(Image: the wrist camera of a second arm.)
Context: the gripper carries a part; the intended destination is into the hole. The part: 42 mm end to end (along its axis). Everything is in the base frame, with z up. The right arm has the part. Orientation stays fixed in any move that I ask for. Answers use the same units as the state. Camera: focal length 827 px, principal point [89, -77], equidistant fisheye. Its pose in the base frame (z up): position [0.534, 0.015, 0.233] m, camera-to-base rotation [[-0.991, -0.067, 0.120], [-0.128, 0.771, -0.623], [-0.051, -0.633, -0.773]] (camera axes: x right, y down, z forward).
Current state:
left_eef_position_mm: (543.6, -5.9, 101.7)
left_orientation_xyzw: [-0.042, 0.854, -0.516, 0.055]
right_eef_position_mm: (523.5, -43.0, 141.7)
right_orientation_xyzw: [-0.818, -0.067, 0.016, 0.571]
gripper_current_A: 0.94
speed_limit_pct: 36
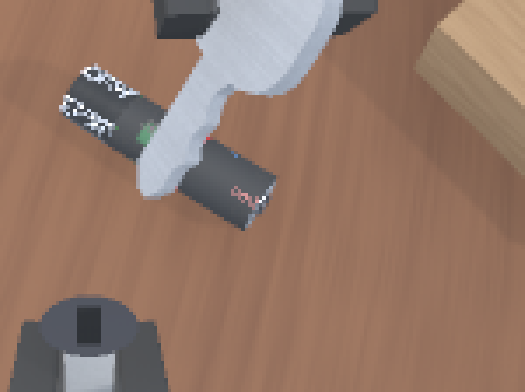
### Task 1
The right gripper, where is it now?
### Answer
(523.5, -43.0, 141.7)
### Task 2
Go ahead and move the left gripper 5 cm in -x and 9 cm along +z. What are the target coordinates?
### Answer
(493.6, -5.9, 191.7)
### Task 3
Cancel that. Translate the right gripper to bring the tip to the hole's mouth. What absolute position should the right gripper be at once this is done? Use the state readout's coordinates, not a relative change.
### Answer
(529.8, -23.4, 137.1)
